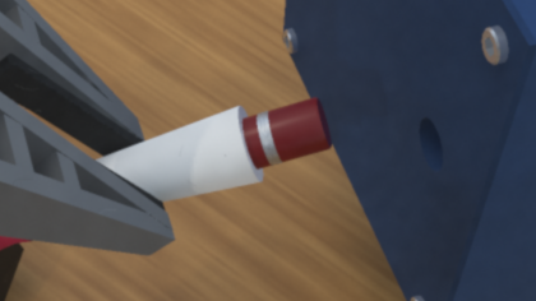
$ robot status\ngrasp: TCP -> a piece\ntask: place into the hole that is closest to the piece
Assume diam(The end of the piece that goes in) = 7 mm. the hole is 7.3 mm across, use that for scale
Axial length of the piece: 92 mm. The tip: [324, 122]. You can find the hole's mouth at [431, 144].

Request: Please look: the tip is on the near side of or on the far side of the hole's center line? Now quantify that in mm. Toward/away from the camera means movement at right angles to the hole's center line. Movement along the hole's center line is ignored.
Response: 1.8 mm to the far side

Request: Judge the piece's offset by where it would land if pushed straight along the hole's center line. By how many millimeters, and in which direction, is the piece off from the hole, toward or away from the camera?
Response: 1.8 mm away from the camera

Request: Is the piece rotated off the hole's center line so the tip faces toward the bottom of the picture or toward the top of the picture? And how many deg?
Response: 1 degree up

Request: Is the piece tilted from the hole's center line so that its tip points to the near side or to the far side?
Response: near side

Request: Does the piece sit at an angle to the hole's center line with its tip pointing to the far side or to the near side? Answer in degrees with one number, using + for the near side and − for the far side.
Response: +23
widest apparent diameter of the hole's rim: 56 px
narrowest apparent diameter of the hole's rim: 20 px
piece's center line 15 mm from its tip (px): [215, 154]
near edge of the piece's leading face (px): [321, 123]
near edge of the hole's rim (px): [441, 142]
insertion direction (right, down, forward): [0.94, -0.28, 0.19]
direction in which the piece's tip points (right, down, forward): [0.95, -0.24, -0.21]
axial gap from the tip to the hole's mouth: 12.8 mm
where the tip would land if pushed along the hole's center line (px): [415, 99]
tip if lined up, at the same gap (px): [340, 169]
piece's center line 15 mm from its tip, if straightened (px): [214, 151]
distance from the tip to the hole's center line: 6.5 mm
